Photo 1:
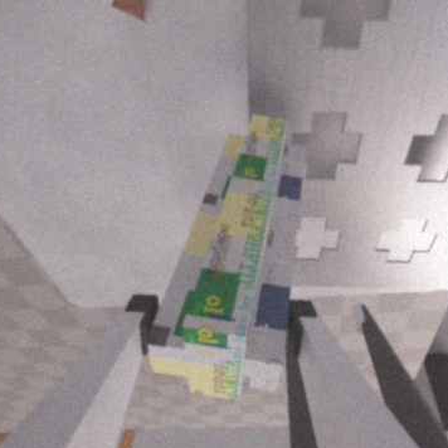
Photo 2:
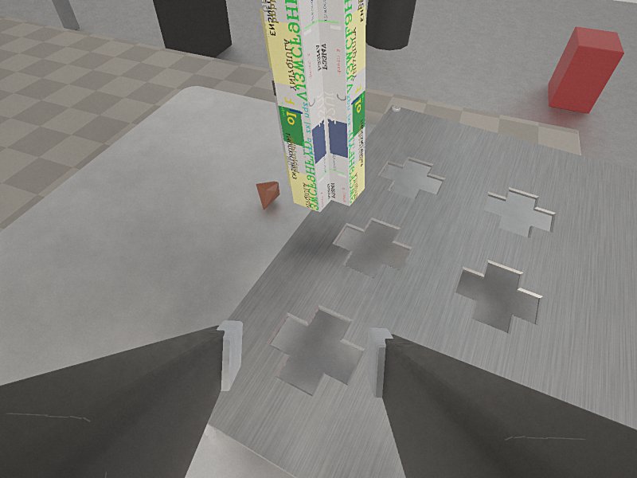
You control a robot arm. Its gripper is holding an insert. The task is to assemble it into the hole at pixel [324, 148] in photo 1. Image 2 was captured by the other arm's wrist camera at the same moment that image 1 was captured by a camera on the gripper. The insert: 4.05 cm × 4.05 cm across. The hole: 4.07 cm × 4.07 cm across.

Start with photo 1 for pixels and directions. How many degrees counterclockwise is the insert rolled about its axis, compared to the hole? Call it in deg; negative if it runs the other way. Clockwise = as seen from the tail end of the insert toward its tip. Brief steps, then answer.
Across its tip, its midline runs from (228, 149) to (302, 161)
Matched to the hole, that would run from (228, 152) to (303, 158)
So it's rolled about 5° clockwise
So: -5

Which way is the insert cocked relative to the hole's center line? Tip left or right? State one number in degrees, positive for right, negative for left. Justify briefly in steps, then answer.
Tip at (265, 155)
50 mm back along its center line: (252, 210)
If it were straight, that would be at (264, 211)
The difference has a component of 11.8 px left
At about 2.2 px/mm, that's 11.8 / 2.2 = 5.4 mm
Its tail end leans asin(5.4 / 50) = 6° that way, so its tip points right
So: 6

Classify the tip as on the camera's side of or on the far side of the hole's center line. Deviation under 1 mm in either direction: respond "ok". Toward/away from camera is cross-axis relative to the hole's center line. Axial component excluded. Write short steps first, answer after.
Photo 1: tip at (265, 155), hole at (324, 148)
Photo 2: tip at (326, 186), hole at (372, 245)
Let g be the gap along the axis, d the offset away from photo 1's camera, and s the offset to the right in photo 1
s ≈ -33.4 mm
In photo 1 it looks -4.8 mm out along the axis: 0.47 g + 0.87 d + 0.13 s = -4.8
In photo 2 it looks 28.5 mm out along the axis: 0.67 g - 0.74 d - 0.06 s = 28.5
Solving: g = 24.4 mm, d = -13.7 mm
So: camera's side

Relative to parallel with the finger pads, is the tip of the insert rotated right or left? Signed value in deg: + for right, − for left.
10
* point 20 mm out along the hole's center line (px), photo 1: (327, 166)
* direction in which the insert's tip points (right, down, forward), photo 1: [0.12, -0.76, 0.64]
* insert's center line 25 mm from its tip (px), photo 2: (323, 149)
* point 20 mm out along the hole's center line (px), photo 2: (377, 221)
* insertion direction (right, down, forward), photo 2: [-0.02, 0.67, 0.75]
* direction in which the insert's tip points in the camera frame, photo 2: [0.08, 0.70, 0.71]
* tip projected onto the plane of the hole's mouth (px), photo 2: (324, 216)
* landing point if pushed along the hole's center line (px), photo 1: (266, 134)
